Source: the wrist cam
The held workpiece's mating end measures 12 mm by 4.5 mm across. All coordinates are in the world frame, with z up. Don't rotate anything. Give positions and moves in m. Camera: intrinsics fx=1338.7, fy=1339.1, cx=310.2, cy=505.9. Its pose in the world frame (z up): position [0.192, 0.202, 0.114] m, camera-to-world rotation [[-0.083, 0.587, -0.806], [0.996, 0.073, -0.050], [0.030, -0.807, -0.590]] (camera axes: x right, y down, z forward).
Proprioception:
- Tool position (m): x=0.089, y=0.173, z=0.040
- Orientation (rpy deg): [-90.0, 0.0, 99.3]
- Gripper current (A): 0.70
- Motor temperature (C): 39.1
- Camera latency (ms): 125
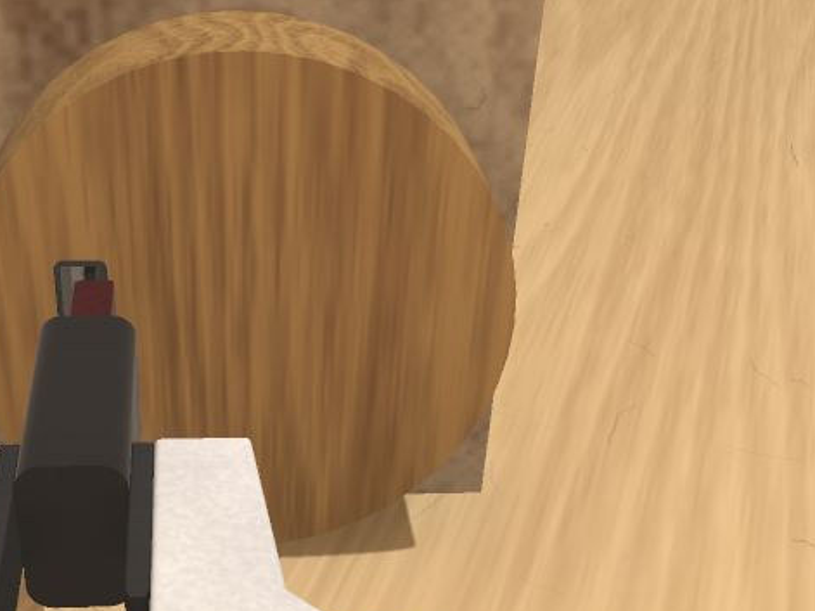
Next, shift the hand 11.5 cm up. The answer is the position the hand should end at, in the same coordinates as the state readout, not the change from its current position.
x=0.089, y=0.173, z=0.155
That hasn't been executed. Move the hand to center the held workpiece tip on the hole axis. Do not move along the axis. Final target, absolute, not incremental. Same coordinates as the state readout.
x=0.089, y=0.171, z=0.039
